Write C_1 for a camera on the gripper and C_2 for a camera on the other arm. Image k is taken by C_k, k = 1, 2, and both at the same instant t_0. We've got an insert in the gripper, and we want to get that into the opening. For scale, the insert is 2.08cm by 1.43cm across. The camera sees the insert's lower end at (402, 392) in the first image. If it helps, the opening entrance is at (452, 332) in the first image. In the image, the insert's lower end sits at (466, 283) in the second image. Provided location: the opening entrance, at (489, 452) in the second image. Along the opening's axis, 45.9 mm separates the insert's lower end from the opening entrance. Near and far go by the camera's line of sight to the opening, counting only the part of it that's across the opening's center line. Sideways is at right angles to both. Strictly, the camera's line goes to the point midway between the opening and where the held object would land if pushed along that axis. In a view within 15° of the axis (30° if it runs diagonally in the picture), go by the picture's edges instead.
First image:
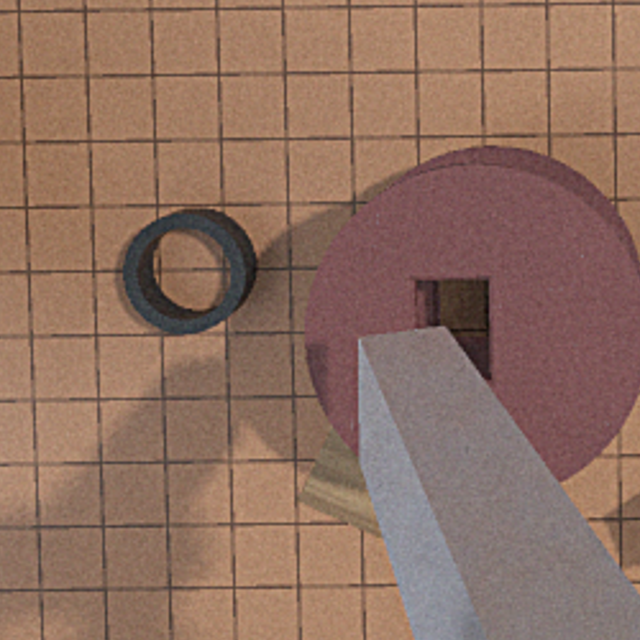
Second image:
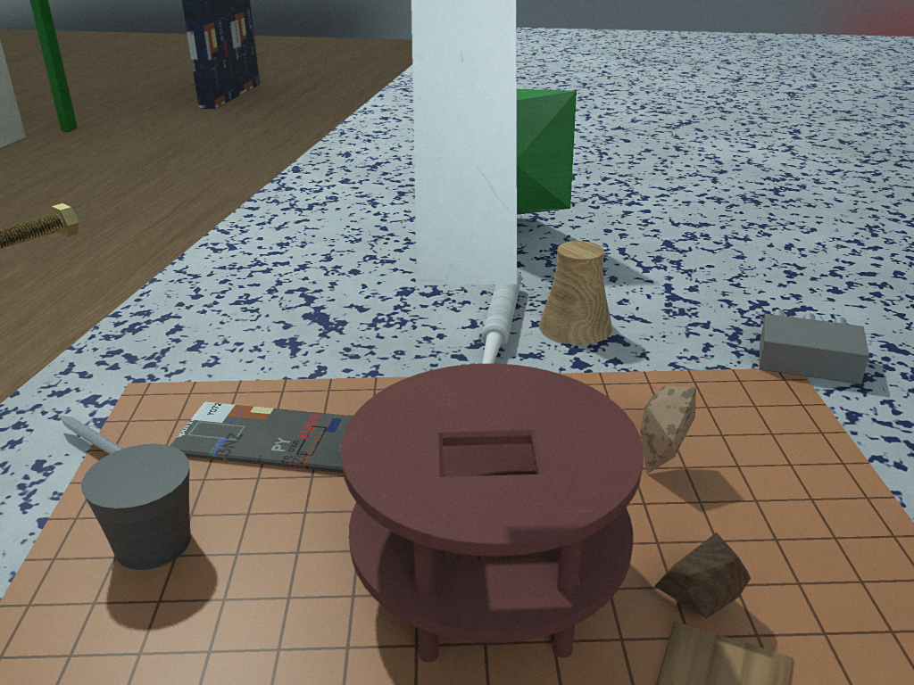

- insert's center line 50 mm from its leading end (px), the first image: (480, 552)
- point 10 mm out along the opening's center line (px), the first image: (444, 348)
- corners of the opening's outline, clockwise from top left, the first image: (413, 281), (488, 280), (490, 382), (416, 384)
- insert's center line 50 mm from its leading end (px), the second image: (463, 43)
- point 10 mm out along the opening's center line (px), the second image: (489, 418)
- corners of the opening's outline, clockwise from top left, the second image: (442, 434), (531, 432), (539, 471), (443, 474)
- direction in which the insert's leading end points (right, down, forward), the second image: [0.01, 0.99, 0.12]
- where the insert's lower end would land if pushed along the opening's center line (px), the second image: (466, 454)
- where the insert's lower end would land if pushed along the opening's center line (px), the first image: (448, 307)
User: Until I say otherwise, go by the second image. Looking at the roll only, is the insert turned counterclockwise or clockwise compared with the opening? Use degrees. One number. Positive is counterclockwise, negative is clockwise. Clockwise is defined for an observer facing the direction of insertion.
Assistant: -1.1
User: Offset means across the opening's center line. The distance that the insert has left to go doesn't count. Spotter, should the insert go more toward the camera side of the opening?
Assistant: No
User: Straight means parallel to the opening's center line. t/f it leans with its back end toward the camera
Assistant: false
